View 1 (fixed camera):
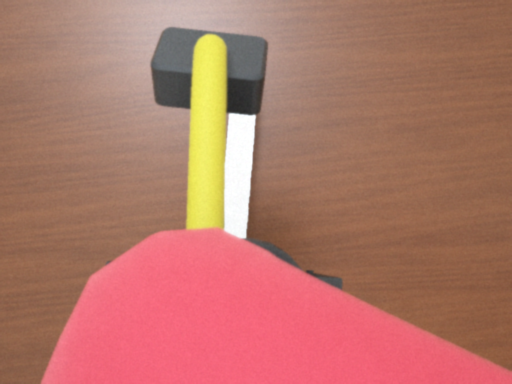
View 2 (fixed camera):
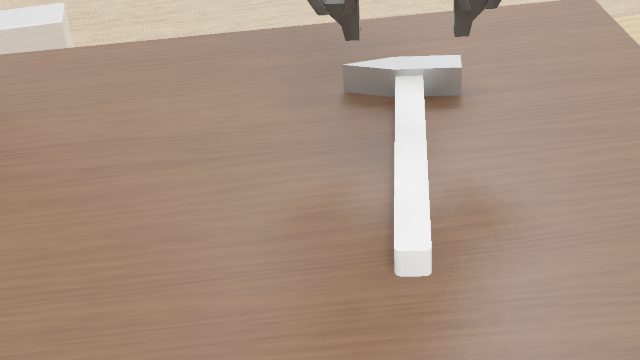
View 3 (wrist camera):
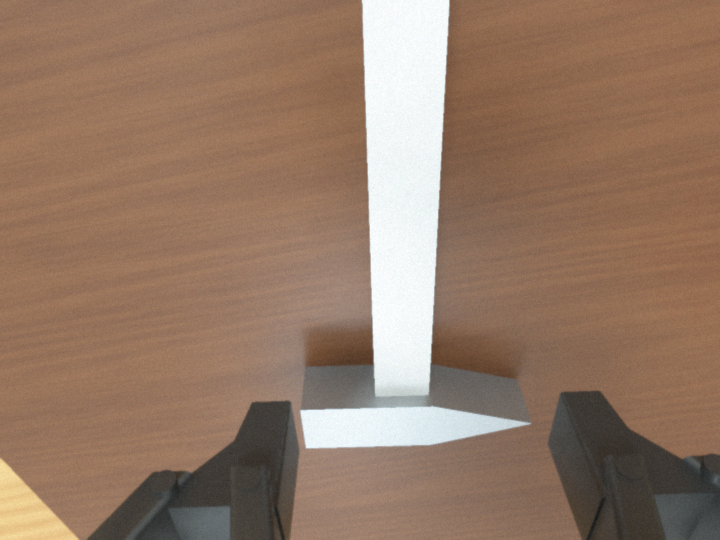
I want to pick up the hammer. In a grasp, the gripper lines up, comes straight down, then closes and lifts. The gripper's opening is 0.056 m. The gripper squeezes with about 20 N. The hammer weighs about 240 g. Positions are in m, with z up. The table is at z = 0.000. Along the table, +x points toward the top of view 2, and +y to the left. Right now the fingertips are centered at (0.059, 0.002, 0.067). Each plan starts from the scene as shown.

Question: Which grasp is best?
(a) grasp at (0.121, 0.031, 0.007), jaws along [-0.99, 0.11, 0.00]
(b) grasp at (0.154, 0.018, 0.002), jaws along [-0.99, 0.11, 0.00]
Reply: (a)

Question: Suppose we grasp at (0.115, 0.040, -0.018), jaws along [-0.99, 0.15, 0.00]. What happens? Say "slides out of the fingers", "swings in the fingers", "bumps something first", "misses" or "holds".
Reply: bumps something first

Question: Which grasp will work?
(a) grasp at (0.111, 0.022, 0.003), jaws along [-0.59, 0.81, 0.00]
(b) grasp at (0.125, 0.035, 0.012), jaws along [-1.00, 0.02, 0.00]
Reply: (b)

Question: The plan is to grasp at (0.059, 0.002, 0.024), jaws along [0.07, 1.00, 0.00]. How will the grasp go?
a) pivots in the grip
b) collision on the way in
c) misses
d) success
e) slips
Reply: c

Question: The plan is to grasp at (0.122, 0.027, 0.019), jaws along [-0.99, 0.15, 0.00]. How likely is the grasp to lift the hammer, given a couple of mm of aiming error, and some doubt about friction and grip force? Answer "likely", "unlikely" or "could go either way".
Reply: could go either way

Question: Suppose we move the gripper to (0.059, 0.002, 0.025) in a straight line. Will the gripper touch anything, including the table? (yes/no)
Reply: no
